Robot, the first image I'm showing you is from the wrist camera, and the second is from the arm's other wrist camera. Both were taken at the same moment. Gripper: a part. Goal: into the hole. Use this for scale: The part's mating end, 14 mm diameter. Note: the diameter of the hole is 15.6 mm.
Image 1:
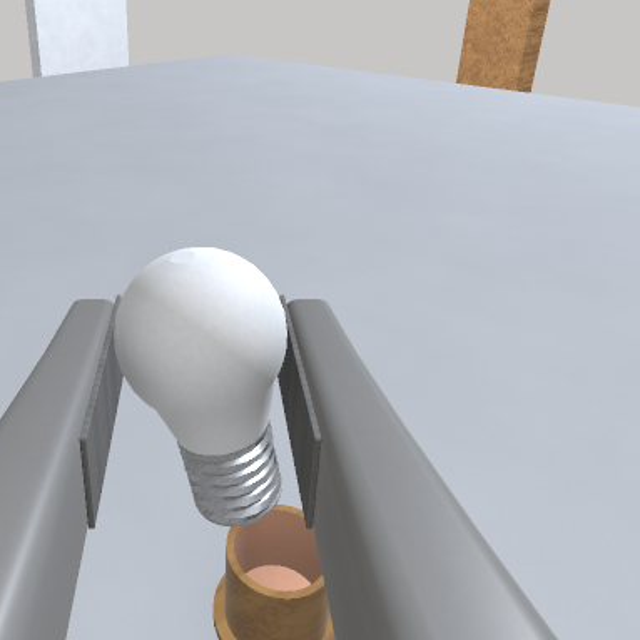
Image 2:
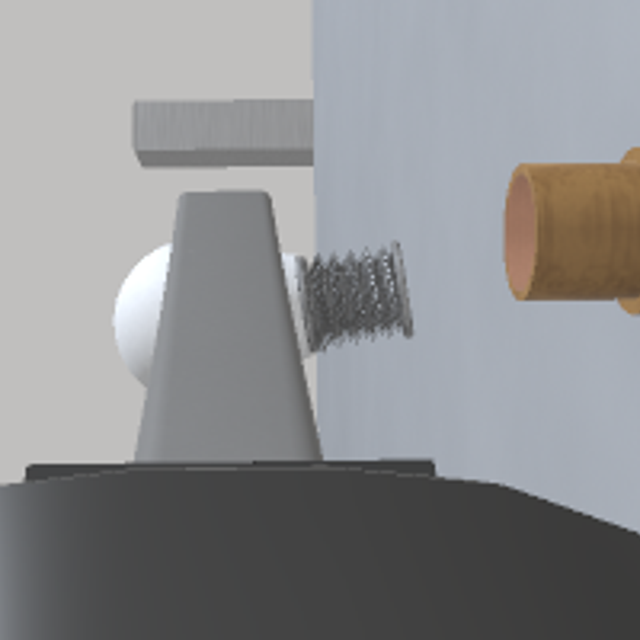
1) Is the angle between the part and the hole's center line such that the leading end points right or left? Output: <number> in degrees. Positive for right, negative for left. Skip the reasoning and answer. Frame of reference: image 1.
+11
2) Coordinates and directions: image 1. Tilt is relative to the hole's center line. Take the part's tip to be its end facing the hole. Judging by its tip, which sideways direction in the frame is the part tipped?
Right
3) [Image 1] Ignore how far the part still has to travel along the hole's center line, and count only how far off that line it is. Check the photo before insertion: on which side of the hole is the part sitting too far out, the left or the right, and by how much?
The left, 7.1 mm
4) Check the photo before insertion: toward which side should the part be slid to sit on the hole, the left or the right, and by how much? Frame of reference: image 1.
The right, 7.1 mm
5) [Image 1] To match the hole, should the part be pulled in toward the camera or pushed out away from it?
Pushed out
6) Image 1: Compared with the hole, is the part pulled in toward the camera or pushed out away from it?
Pulled in
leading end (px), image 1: (238, 491)
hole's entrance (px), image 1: (280, 547)
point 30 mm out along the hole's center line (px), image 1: (291, 401)
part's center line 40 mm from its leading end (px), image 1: (183, 259)
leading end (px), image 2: (406, 288)
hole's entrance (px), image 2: (519, 232)
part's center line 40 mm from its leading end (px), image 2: (120, 335)
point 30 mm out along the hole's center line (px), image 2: (292, 235)
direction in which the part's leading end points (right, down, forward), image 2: [0.98, -0.16, -0.14]
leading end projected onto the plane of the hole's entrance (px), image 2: (514, 287)
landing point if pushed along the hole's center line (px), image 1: (235, 558)
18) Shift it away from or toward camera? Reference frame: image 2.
Toward
